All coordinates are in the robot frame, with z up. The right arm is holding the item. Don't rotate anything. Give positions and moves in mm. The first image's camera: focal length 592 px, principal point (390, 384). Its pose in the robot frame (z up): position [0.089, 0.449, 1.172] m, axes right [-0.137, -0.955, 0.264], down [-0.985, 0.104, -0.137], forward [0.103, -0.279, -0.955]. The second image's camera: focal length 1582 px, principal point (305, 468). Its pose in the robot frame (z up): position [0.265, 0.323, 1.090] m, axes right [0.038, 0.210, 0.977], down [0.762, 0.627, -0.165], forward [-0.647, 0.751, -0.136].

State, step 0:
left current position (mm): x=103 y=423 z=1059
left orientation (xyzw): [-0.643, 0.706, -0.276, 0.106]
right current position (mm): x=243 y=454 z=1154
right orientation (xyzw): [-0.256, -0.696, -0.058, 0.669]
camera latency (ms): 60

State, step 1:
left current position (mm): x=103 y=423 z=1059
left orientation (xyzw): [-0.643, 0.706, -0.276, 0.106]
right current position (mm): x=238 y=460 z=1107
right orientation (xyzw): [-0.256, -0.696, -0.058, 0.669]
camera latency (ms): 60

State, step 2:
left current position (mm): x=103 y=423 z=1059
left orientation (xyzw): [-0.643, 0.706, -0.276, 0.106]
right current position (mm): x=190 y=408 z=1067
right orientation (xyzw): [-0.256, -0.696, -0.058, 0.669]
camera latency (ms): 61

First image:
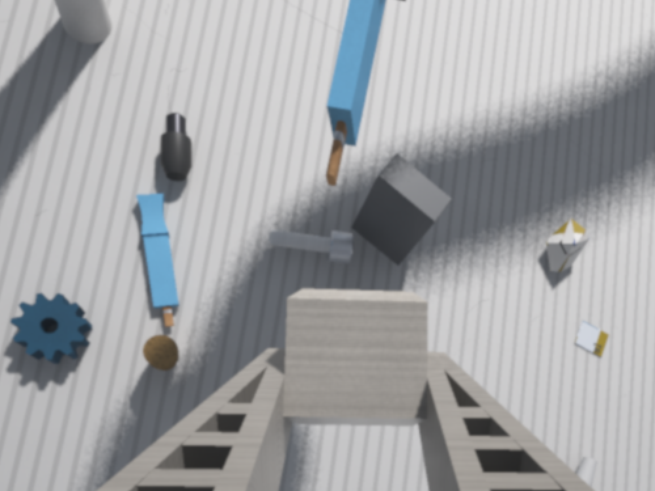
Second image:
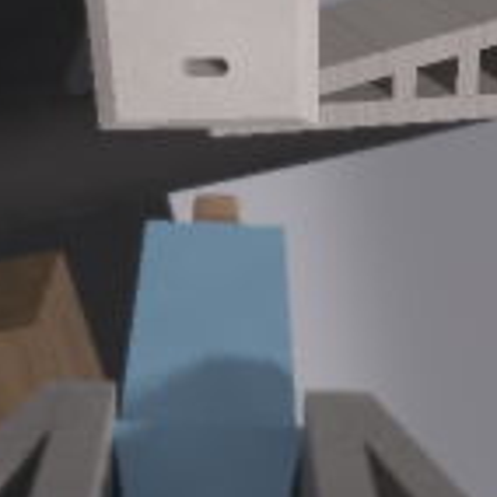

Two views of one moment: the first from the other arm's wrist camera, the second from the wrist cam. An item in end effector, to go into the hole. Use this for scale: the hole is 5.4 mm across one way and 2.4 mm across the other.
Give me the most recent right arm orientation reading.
[-0.256, -0.696, -0.058, 0.669]
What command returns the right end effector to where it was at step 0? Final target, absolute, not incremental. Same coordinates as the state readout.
x=243 y=454 z=1154
